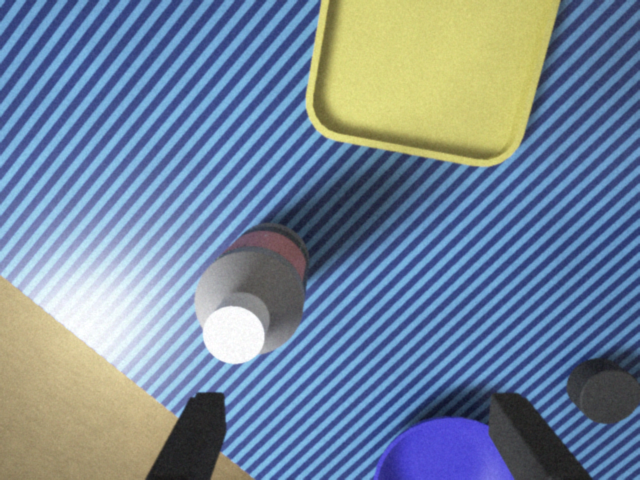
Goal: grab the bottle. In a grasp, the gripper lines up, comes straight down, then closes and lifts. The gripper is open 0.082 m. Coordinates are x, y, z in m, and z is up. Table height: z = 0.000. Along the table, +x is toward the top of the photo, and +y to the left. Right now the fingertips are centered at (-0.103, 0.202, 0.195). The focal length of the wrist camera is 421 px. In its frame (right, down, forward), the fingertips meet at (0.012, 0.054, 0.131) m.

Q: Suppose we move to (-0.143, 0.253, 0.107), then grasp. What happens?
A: The fingers miss it, and close on air.

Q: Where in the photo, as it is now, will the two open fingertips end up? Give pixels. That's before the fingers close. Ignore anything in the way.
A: (173, 379) and (325, 380)

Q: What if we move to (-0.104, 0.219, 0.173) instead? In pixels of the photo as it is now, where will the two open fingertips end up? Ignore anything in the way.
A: (192, 380) and (418, 380)

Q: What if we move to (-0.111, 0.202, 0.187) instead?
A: (232, 421) and (477, 422)
